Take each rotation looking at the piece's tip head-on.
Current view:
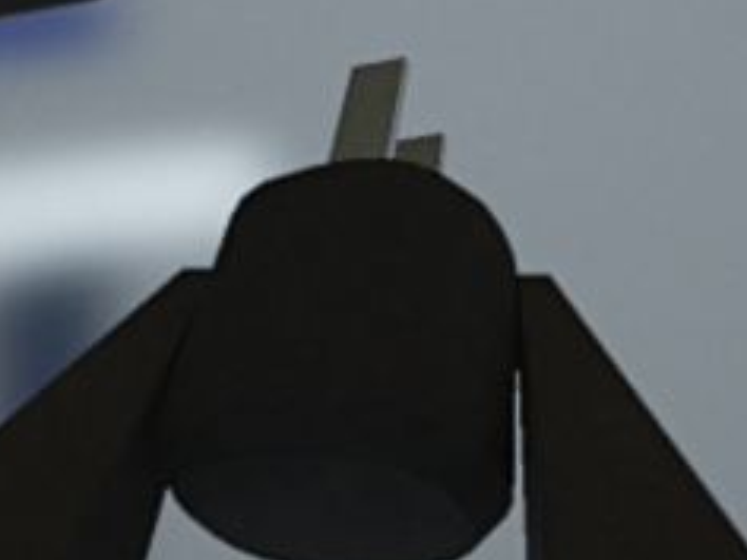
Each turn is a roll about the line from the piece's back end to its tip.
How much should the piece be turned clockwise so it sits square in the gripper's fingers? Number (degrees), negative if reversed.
-19

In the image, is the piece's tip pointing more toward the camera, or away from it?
Away
